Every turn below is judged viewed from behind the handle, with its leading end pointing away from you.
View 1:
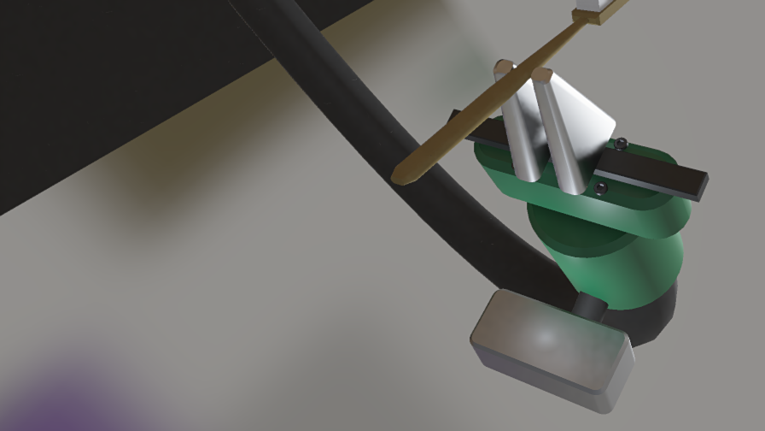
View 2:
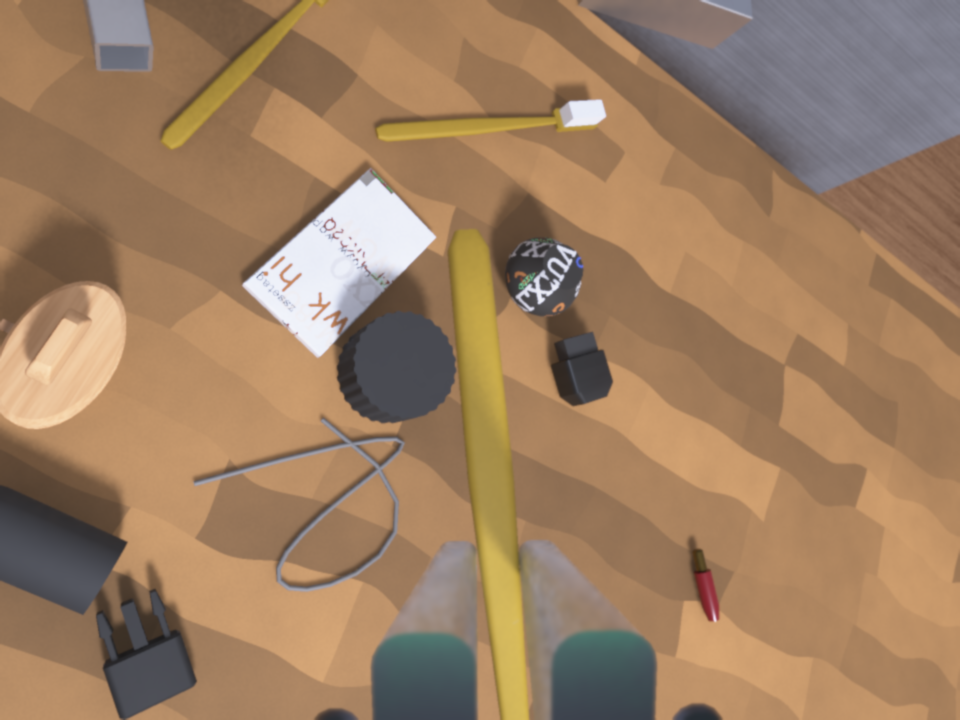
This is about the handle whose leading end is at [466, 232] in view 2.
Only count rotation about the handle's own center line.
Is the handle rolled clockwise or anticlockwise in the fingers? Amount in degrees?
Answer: Clockwise, 5 degrees
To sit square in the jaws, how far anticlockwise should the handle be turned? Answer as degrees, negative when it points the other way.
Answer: 5
